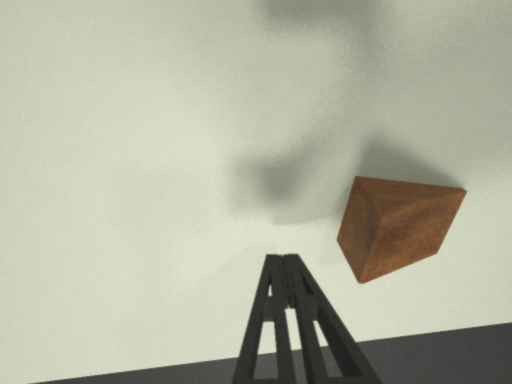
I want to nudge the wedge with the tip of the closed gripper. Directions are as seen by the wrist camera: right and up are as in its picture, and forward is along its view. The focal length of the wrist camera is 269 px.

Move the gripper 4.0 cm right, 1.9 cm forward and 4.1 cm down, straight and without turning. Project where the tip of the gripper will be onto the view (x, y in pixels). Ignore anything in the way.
(365, 337)

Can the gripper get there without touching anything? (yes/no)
yes
